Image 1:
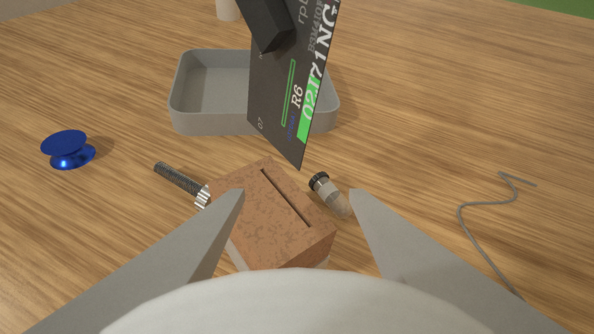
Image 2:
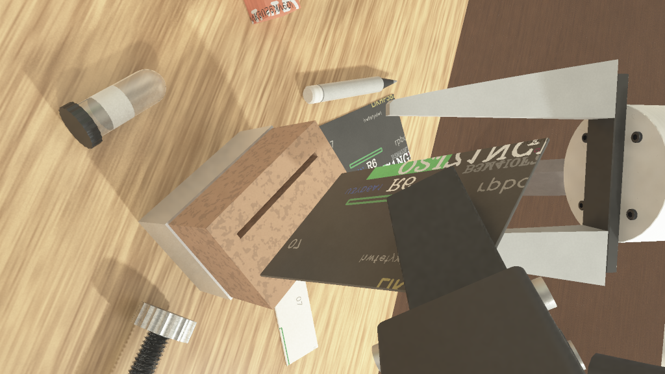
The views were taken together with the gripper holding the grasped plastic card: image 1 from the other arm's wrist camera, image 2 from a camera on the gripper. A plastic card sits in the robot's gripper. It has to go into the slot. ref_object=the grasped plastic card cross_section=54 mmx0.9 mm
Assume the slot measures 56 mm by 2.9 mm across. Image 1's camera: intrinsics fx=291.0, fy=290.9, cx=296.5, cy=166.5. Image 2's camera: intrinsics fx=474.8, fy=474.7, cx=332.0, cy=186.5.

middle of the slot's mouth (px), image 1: (284, 195)
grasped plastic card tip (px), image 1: (271, 143)
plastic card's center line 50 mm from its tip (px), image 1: (282, 64)
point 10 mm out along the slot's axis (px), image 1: (285, 185)
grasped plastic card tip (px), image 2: (304, 221)
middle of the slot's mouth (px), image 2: (280, 192)
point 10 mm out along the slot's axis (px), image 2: (293, 192)
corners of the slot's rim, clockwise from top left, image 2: (314, 151), (317, 156), (240, 238), (236, 233)
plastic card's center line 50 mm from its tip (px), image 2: (402, 215)
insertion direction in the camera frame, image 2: [-0.67, 0.02, 0.74]
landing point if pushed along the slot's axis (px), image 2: (256, 218)
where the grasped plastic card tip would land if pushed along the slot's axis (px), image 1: (270, 179)

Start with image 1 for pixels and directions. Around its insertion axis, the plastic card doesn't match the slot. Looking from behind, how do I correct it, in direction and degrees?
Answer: Clockwise by 1.8°

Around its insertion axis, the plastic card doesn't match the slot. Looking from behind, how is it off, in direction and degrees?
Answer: Counter-clockwise by 1.8°

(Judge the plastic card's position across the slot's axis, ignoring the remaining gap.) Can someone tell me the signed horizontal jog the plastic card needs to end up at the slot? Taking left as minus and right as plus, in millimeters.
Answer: +10.0 mm

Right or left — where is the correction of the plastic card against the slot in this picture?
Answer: Right

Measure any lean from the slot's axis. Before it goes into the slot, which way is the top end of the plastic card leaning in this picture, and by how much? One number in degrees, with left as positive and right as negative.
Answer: -4.4°

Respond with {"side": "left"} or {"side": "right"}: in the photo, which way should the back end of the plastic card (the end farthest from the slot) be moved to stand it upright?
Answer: {"side": "left"}

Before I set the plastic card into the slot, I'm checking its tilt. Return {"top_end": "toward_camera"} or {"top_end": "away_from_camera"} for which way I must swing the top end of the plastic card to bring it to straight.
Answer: {"top_end": "toward_camera"}

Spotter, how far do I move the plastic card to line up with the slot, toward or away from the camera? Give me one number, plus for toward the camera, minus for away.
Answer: +13.4 mm

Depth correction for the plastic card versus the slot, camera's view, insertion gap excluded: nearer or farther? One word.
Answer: nearer

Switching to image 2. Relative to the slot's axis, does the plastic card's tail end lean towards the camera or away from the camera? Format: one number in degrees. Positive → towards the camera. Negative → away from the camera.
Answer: +3.4

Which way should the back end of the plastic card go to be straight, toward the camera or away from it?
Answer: Away from the camera, by 3.4°.
